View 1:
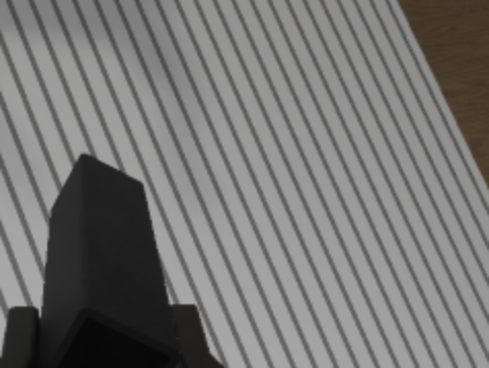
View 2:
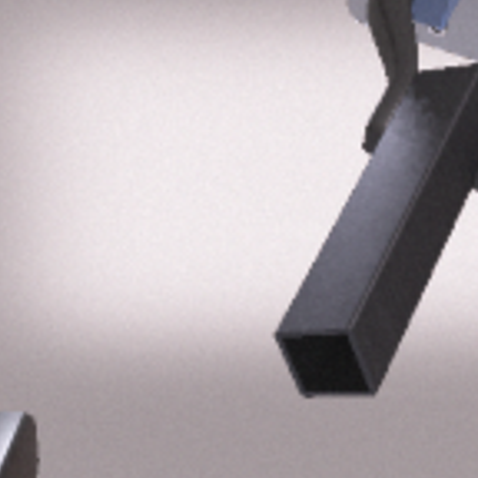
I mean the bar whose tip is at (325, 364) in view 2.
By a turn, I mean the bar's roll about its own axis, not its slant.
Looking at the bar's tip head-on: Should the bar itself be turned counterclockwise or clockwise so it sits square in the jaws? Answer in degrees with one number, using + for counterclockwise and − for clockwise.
-29

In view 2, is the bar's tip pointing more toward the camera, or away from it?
Toward

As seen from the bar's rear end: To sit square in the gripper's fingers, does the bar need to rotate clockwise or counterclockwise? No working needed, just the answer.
Counterclockwise

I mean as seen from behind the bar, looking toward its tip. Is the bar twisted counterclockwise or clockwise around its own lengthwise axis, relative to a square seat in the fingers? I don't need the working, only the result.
Clockwise

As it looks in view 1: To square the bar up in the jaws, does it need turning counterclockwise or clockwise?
Counterclockwise
